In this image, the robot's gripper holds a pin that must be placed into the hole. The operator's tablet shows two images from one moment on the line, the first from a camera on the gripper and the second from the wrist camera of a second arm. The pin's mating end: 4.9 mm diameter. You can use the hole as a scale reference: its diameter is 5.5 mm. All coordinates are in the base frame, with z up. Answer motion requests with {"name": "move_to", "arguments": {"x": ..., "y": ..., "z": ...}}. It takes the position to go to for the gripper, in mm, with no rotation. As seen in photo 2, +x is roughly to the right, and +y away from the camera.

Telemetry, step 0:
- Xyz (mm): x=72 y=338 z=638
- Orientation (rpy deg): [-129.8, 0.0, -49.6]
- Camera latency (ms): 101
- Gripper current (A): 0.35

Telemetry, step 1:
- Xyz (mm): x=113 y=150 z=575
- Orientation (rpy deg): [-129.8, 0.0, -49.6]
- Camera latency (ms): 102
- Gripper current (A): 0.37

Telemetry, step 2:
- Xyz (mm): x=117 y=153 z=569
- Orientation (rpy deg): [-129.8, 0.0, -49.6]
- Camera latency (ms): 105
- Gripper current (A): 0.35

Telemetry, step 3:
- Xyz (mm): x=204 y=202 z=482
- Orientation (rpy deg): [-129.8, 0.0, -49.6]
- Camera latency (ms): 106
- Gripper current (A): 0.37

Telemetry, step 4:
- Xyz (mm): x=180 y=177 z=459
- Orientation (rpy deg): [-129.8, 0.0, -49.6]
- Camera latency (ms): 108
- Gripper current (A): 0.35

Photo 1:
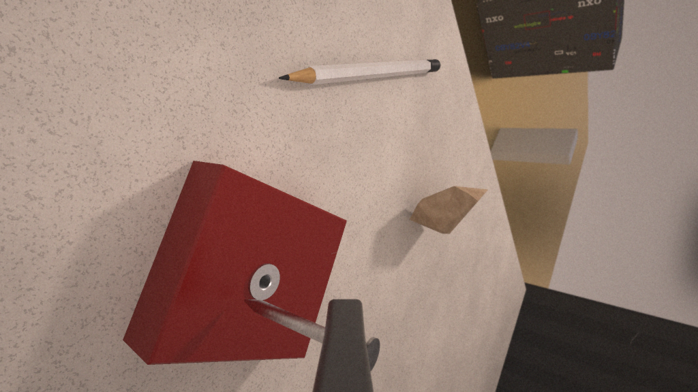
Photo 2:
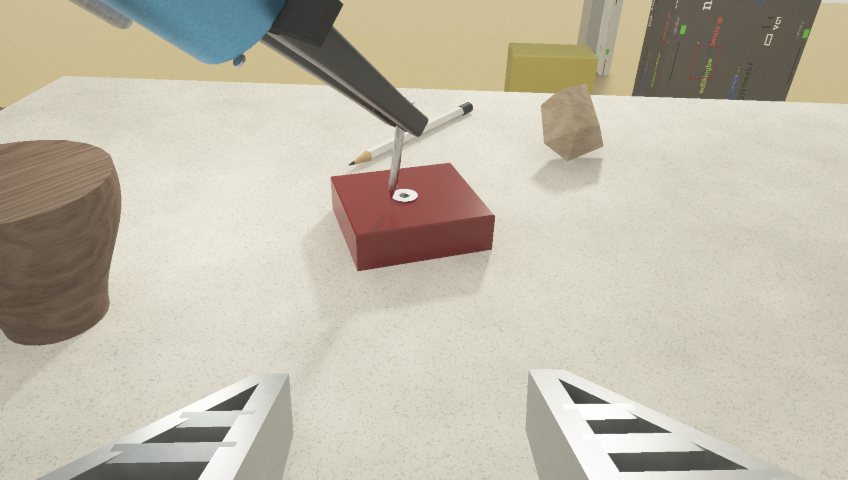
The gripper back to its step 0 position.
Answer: {"name": "move_to", "arguments": {"x": 72, "y": 338, "z": 638}}
